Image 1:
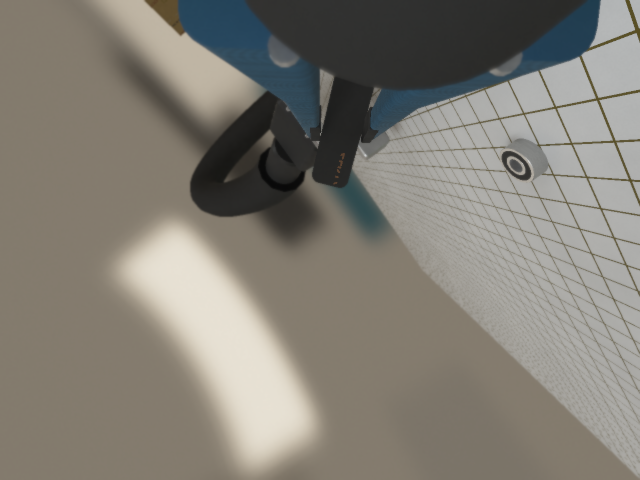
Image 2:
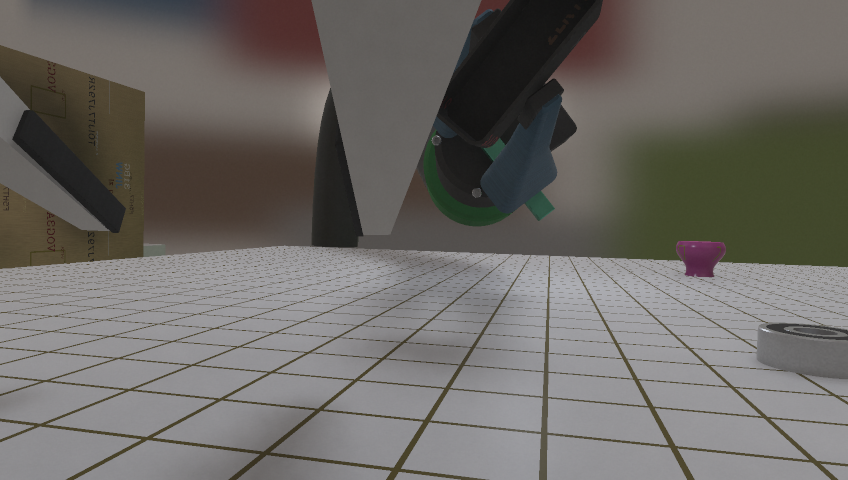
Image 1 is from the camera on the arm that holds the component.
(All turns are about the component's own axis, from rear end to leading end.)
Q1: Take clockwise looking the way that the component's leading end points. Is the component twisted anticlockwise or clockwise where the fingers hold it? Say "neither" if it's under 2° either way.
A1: clockwise

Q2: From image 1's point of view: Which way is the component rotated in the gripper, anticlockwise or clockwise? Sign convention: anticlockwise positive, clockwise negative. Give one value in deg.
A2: -12

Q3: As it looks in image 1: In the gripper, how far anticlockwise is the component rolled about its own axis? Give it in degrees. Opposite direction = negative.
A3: -12

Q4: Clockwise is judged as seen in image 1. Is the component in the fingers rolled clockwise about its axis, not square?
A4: yes
